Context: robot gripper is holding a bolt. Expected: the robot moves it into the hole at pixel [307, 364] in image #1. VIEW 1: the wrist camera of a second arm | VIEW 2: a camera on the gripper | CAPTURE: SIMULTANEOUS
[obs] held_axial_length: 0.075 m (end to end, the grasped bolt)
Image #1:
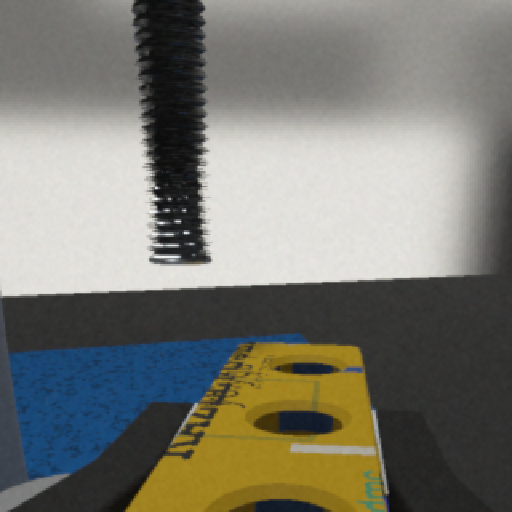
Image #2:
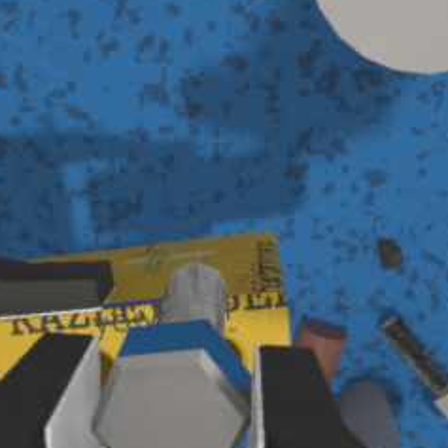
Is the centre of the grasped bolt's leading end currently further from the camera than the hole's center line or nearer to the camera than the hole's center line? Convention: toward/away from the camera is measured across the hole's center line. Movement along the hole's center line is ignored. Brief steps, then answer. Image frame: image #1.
Image #1: tip at [180, 262], hole at [307, 364]
Image #2: tip at [196, 290], hole at [214, 363]
Let g be the gap along the axis, d the offset away from image #1's camera, and s the offset to the right in image #1
s ≈ -31.5 mm
In image #1 it looks 24.2 mm out along the axis: 0.97 g + 0.25 d + 0.03 s = 24.2
In image #2 it looks -6.6 mm across the axis (right is positive): 0.94 d + 0.35 s = -6.6
Solving: g = 24.7 mm, d = 4.7 mm
So: further
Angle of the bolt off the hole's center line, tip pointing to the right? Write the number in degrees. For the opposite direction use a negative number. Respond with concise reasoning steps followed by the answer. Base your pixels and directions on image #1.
Tip at [180, 262]
50 mm back along its center line: [169, 23]
If it were straight, that would be at [169, 23]
The difference has a component of 0.0 px to the right
At about 4.68 px/mm, that's 0.0 / 4.68 = 0.0 mm
Its back end leans asin(0.0 / 50) = 0° that way
So: 0
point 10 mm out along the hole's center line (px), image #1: [308, 325]
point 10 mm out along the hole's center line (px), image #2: [213, 376]
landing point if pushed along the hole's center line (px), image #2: [202, 265]
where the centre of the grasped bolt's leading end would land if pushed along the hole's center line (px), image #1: [185, 360]
